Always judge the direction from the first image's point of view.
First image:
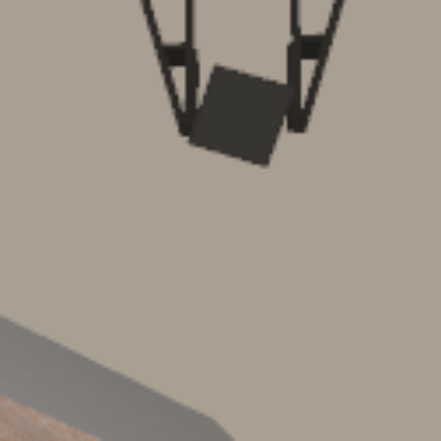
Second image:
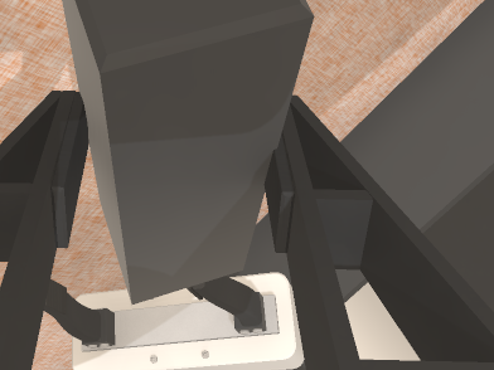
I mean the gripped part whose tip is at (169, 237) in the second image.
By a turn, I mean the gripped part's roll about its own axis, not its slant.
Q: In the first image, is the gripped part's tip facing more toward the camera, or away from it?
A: toward
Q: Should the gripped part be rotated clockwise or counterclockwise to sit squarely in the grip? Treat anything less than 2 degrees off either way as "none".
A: counterclockwise
